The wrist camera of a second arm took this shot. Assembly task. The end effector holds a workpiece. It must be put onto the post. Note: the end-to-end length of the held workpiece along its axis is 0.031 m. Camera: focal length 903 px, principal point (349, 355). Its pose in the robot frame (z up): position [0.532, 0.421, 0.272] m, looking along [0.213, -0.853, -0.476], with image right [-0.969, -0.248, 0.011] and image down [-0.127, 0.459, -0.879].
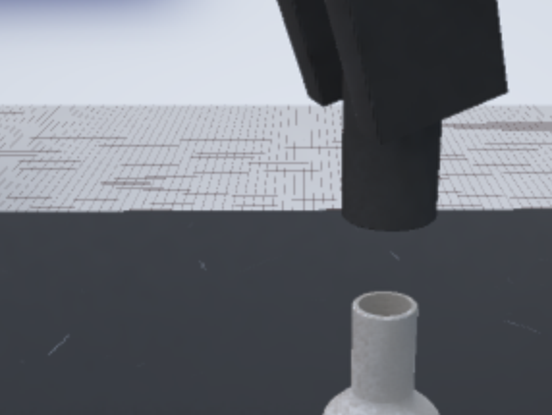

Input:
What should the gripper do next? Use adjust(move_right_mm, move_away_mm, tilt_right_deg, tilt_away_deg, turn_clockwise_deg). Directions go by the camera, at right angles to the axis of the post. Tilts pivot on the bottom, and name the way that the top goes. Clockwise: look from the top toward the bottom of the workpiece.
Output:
adjust(-0.2, -2.0, 0, 0, 0)
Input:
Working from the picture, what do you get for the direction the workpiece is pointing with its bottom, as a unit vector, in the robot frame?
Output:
[0.00, 0.00, -1.00]
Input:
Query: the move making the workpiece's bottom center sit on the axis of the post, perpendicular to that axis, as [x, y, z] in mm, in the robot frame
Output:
[-0.2, 2.0, 0.0]
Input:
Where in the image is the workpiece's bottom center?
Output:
(389, 215)
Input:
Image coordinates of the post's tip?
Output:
(385, 304)
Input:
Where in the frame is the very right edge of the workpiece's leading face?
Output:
(436, 216)
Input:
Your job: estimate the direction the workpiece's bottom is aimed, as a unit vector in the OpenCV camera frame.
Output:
[-0.01, 0.88, 0.48]
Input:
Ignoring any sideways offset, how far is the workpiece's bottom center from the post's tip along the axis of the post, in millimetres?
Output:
17.8 mm
